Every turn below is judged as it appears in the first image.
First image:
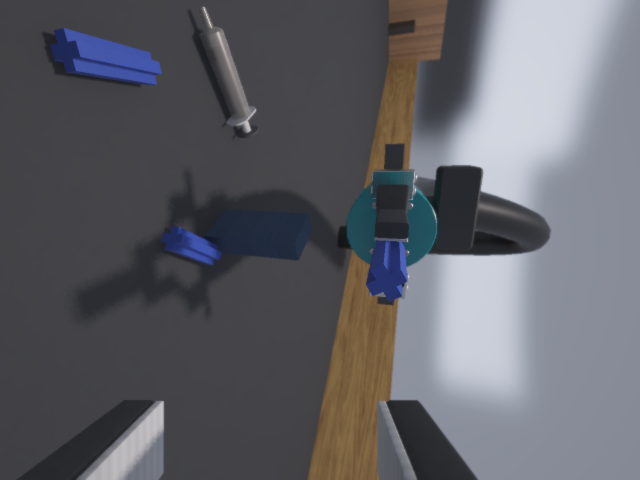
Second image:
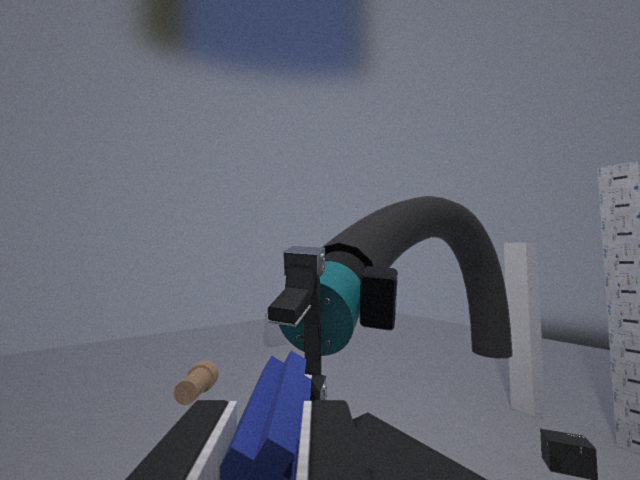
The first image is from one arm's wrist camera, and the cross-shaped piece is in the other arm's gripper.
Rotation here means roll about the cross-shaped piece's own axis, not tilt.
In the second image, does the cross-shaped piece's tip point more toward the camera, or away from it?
Away
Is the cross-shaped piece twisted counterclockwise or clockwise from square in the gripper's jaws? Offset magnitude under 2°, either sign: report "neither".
Counterclockwise
